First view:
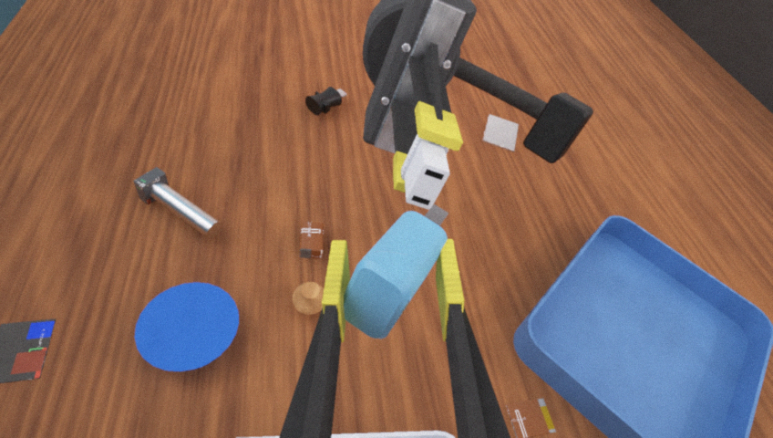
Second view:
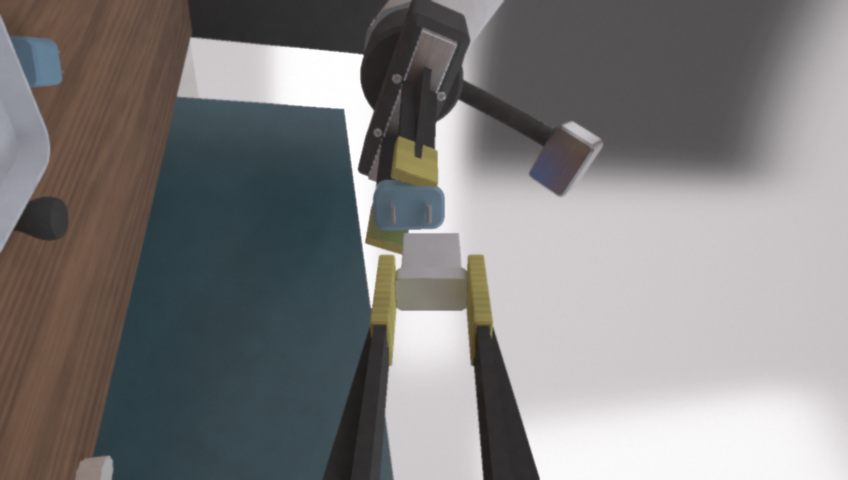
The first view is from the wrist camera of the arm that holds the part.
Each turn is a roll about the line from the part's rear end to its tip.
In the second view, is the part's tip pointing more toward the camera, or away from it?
toward

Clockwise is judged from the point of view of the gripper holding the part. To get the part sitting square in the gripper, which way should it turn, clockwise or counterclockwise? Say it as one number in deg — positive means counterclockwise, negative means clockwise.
+22

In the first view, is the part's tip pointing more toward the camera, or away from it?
away

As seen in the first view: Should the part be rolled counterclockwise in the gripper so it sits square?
yes
